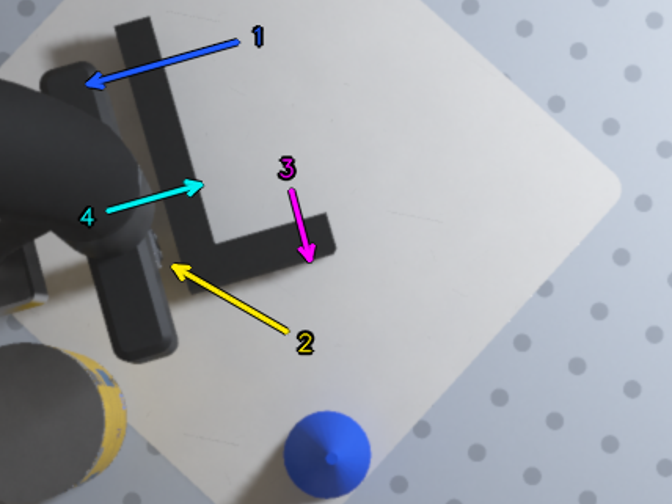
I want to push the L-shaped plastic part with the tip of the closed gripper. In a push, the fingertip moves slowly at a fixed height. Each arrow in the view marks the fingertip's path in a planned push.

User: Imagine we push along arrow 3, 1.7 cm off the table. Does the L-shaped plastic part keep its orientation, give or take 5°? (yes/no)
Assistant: no
